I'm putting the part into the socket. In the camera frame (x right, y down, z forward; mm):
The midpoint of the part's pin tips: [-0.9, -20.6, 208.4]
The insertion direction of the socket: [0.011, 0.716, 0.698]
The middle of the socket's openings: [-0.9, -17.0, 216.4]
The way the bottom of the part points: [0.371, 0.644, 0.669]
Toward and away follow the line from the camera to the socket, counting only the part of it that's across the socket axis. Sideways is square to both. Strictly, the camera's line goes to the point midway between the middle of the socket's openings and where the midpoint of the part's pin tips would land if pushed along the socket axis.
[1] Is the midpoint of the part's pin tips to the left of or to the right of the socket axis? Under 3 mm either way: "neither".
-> neither
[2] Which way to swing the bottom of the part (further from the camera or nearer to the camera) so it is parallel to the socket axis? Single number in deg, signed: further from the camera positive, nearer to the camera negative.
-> -1.5
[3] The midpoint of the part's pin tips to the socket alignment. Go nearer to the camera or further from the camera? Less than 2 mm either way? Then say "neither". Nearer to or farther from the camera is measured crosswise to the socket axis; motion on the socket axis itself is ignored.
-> Further
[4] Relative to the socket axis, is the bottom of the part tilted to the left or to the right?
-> Right
